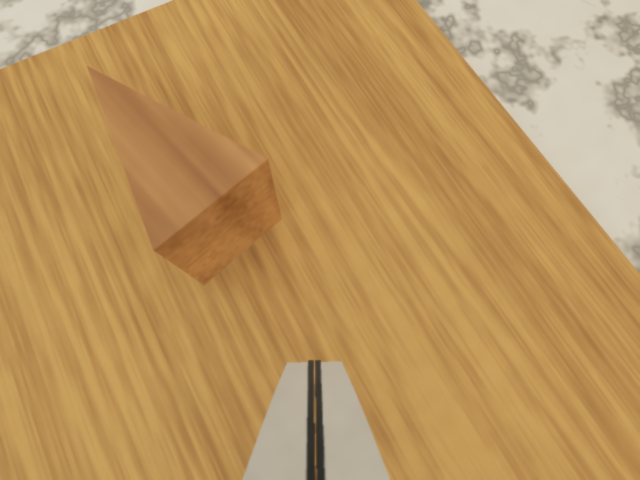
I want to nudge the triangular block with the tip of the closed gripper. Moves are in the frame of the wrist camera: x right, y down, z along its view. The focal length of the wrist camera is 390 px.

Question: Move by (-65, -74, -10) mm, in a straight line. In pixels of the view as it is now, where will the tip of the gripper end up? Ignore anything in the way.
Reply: (10, 53)

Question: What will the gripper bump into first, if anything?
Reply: The triangular block
